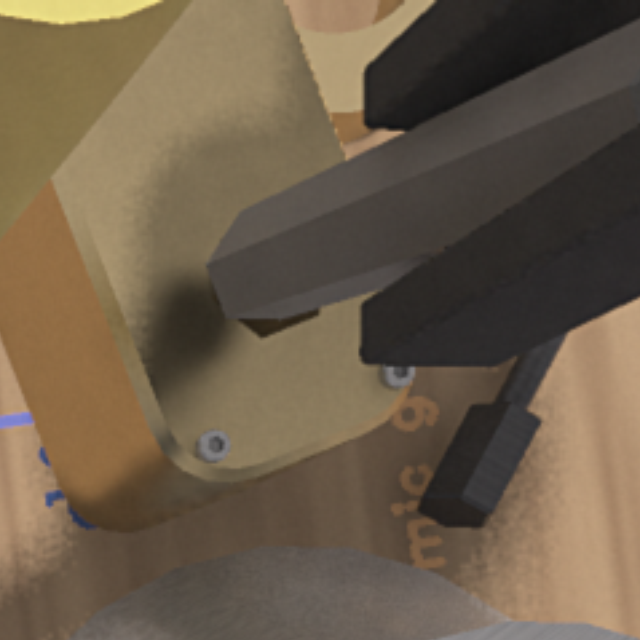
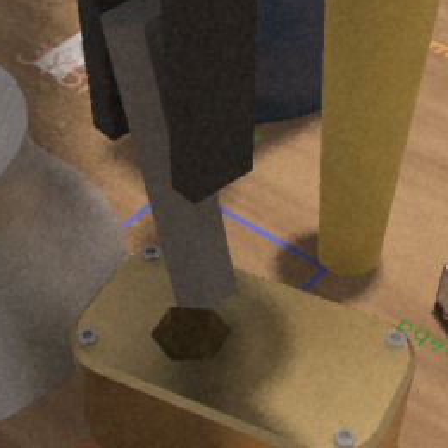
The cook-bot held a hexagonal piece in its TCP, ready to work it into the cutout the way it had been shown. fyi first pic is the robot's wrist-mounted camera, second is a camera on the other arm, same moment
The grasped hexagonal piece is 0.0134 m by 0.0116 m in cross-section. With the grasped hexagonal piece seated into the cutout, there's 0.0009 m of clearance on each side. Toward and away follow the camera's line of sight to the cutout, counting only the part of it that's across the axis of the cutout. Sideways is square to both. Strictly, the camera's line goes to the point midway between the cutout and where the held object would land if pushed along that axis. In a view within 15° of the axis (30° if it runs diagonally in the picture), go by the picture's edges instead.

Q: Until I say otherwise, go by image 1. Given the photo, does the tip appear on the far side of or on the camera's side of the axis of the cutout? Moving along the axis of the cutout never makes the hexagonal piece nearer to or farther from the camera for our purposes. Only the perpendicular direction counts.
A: Camera's side

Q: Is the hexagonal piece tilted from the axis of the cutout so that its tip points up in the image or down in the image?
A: Up

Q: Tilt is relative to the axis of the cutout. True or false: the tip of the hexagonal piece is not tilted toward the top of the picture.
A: False

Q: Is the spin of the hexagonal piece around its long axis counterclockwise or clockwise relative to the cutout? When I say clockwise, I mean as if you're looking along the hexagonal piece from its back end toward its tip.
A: Clockwise

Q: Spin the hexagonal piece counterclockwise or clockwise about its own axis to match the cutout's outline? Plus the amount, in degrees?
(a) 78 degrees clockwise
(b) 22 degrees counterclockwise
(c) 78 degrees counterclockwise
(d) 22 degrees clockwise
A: b
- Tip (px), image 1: [259, 266]
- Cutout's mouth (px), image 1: [270, 276]
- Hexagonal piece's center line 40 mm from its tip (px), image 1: [546, 155]
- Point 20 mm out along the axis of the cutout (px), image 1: [384, 189]
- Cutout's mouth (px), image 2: [190, 332]
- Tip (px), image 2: [204, 289]
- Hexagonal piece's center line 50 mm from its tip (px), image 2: [144, 37]
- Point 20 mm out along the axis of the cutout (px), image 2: [187, 258]
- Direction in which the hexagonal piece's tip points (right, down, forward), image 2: [0.21, 0.73, 0.65]
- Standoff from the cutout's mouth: 7 mm
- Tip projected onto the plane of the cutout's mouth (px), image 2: [205, 312]
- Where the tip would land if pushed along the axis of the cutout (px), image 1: [227, 291]

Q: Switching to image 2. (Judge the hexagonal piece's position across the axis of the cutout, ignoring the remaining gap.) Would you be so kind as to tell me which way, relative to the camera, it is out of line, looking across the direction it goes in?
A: Away from the camera

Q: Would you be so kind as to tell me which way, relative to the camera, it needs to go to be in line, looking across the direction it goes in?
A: Toward the camera

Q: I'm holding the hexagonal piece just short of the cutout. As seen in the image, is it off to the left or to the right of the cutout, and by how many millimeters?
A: To the right, 3 mm

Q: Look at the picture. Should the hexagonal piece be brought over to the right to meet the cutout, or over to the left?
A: left
